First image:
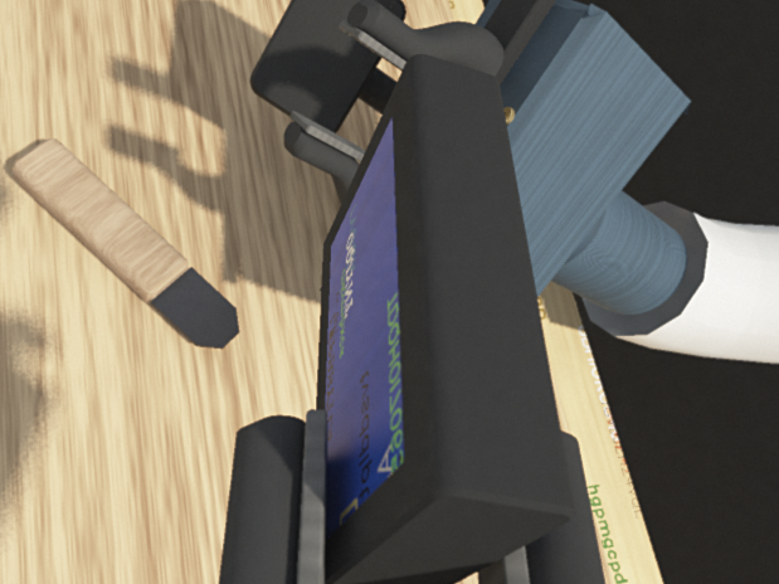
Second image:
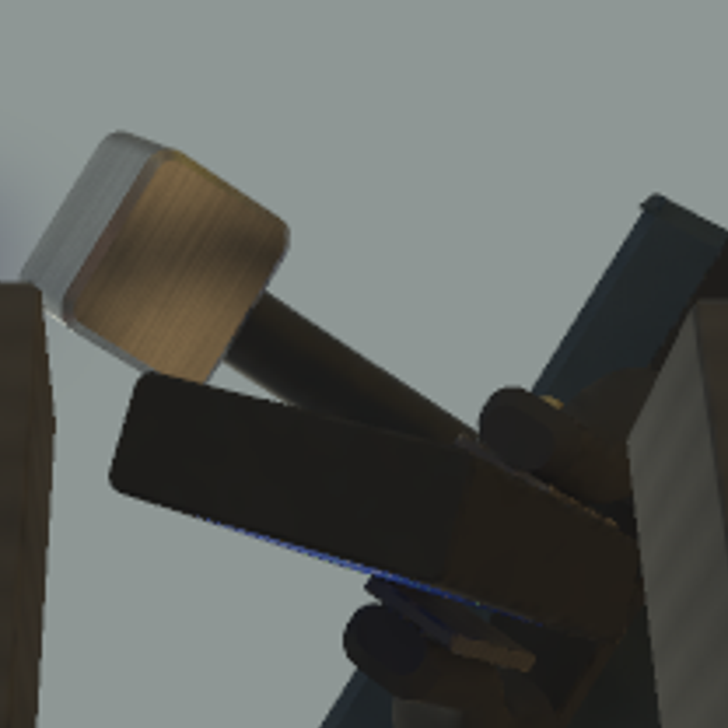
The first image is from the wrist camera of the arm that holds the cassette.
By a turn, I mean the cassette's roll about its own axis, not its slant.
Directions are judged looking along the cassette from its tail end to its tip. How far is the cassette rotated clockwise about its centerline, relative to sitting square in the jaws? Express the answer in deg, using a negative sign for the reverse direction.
+18
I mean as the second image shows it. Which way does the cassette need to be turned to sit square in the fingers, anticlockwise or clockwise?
Clockwise
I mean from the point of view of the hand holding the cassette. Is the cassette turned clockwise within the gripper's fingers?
Yes
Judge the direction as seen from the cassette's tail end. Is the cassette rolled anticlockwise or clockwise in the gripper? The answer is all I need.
Clockwise
